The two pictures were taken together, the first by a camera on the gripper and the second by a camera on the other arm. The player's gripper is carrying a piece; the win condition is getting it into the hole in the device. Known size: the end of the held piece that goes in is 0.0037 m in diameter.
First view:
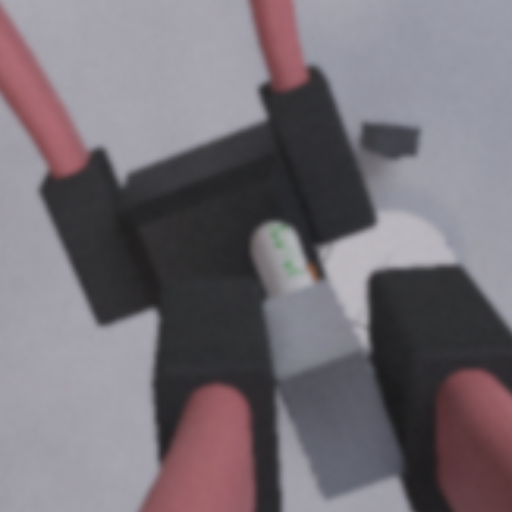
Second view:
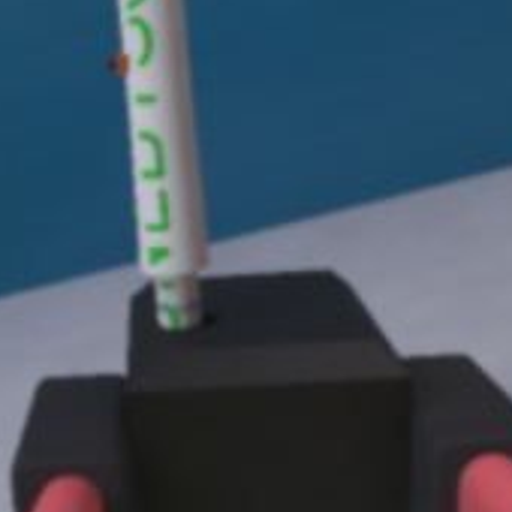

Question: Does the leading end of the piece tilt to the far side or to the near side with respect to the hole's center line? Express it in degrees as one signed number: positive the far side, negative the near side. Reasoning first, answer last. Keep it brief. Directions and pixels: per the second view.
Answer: If it were straight, the piece would be seen about 73° from end-on
It's seen about 72° from end-on
Its back end leans 73 - 72 = 1° to the near side, so its leading end points to the far side
Answer: 1

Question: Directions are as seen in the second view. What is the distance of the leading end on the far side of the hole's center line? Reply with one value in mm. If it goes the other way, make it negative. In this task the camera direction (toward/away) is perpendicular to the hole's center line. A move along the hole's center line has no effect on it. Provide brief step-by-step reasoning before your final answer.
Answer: The second view: leading end at (180, 321), hole at (195, 320)
The first view: leading end at (271, 237), hole at (263, 247)
Let g be the gap along the axis, d the offset away from the second view's camera, and s the offset to the right in the second view
s ≈ -1.3 mm
In the second view it looks -0.1 mm out along the axis: 0.96 g + 0.29 d = -0.1
In the first view it looks -1.1 mm out along the axis: 0.27 g + 0.95 d + 0.14 s = -1.1
Solving: g = 0.2 mm, d = -1.0 mm
Answer: -1.0

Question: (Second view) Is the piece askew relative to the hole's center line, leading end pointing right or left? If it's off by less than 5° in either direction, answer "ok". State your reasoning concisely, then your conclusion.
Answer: Leading end at (180, 321)
20 mm back along its center line: (158, 86)
If it were straight, that would be at (167, 85)
The difference has a component of 8.8 px left
At about 12.41 px/mm, that's 8.8 / 12.41 = 0.7 mm
Its back end leans asin(0.7 / 20) = 2° that way, so its leading end points right
Answer: ok
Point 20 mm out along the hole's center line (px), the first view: (273, 294)
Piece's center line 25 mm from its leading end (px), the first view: (291, 291)
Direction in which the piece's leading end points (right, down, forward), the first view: [0.01, -0.21, 0.98]
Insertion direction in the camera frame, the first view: [0.04, -0.23, 0.97]
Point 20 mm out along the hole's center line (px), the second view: (183, 86)
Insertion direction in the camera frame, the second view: [0.08, 0.95, 0.30]
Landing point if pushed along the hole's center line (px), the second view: (180, 324)
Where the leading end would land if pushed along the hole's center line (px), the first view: (271, 236)

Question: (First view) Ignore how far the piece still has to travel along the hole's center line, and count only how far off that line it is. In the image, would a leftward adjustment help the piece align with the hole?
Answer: Yes

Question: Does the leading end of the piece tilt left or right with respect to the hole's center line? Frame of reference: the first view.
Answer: Left

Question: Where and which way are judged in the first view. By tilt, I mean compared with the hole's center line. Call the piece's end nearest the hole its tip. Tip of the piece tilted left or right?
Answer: Left
